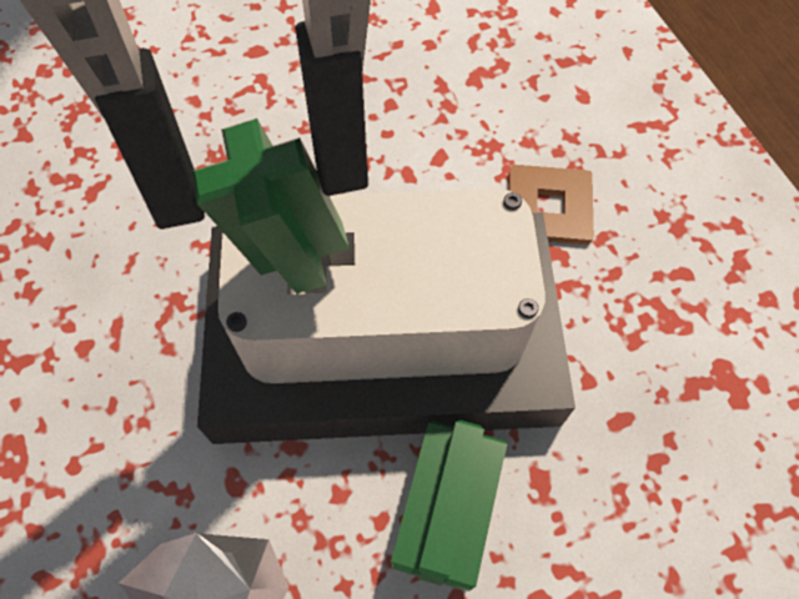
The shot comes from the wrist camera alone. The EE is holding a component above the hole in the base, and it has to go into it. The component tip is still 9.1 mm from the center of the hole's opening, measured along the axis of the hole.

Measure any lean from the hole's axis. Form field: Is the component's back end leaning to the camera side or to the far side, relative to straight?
The back end leans 4° to the camera side.
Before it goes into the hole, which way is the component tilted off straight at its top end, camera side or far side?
Camera side
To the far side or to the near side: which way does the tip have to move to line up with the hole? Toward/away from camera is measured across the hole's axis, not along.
far side
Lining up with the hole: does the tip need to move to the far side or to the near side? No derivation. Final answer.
far side
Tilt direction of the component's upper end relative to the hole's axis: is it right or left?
left
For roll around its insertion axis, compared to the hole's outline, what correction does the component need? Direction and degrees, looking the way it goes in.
Clockwise 11°
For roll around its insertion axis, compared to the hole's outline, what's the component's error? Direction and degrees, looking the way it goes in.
Counterclockwise 11°
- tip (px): (303, 250)
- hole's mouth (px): (306, 250)
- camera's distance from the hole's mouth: 21.0 cm
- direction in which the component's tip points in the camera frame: [0.14, 0.33, 0.93]
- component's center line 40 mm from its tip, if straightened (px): (282, 161)
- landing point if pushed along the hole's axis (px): (306, 266)
